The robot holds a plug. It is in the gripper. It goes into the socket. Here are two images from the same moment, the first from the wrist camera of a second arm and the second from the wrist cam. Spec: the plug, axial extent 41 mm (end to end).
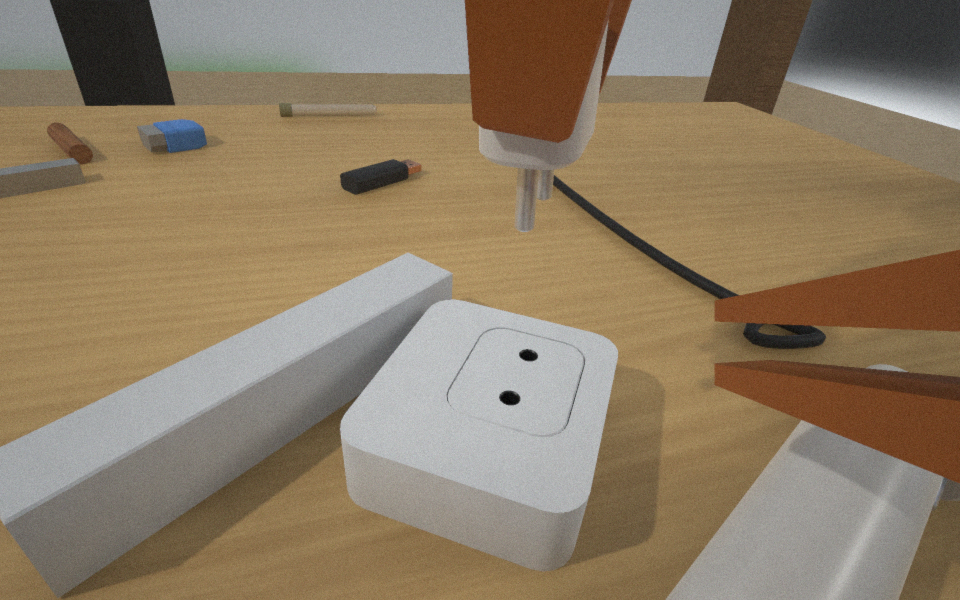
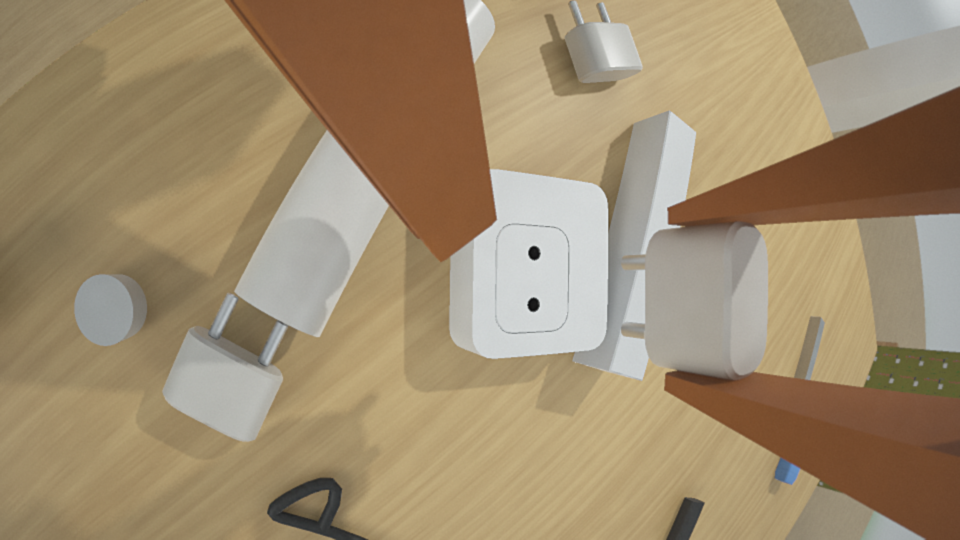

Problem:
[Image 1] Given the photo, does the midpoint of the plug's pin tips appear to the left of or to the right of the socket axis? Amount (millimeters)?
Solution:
left, 1.8 mm
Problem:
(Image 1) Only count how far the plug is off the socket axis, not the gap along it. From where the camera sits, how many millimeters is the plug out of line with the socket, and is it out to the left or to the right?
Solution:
1.8 mm, to the left
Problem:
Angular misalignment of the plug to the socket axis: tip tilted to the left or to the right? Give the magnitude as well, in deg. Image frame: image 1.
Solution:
right, 3 degrees
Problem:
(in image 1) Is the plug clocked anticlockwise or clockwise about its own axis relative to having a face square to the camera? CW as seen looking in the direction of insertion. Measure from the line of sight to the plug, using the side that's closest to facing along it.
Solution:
clockwise
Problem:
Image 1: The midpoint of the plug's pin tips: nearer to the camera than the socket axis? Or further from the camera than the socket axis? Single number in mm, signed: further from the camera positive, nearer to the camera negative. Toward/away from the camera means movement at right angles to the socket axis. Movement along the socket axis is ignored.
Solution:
4.8
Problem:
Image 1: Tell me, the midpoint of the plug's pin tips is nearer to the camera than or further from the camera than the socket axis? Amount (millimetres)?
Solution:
further, 4.8 mm
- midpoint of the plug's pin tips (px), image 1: [534, 212]
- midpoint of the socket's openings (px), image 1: [519, 375]
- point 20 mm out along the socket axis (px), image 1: [527, 315]
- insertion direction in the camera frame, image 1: [-0.06, 0.83, 0.55]
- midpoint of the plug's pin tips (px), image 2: [625, 296]
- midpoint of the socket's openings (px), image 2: [534, 278]
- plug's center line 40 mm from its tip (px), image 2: [747, 300]
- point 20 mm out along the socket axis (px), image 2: [565, 279]
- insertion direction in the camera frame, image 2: [-0.42, 0.01, 0.91]
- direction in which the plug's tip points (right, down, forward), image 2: [-0.46, 0.01, 0.89]
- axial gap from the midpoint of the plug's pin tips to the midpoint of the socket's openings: 45.9 mm
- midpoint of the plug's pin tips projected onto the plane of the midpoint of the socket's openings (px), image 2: [539, 290]
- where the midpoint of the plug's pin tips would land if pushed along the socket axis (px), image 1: [514, 363]
